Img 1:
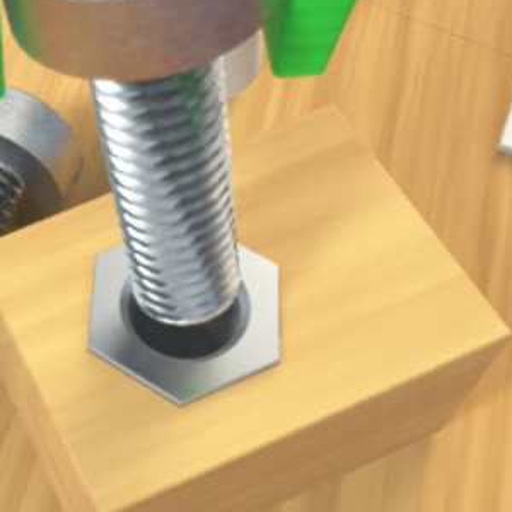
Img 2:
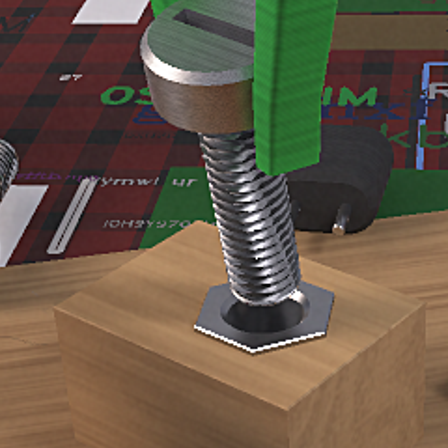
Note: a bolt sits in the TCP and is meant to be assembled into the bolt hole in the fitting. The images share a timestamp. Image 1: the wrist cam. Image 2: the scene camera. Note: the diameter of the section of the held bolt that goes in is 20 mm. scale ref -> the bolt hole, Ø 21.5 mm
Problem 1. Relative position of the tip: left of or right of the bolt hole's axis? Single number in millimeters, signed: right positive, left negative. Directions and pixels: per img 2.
1
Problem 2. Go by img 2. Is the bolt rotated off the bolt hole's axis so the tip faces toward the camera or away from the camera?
Away
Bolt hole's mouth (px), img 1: (184, 304)
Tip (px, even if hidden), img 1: (186, 284)
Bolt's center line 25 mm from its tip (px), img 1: (172, 190)
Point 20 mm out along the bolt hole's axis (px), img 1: (193, 249)
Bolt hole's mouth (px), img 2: (265, 308)
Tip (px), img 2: (265, 282)
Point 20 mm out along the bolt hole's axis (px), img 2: (261, 245)
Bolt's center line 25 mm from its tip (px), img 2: (253, 212)
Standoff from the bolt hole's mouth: 8 mm
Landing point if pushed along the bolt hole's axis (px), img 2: (267, 308)
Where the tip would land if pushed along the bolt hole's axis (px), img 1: (182, 307)
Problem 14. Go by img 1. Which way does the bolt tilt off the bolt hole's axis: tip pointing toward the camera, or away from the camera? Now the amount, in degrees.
7.5 degrees toward
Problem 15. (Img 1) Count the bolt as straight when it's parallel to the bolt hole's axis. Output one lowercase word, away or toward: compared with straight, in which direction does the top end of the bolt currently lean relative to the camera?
away
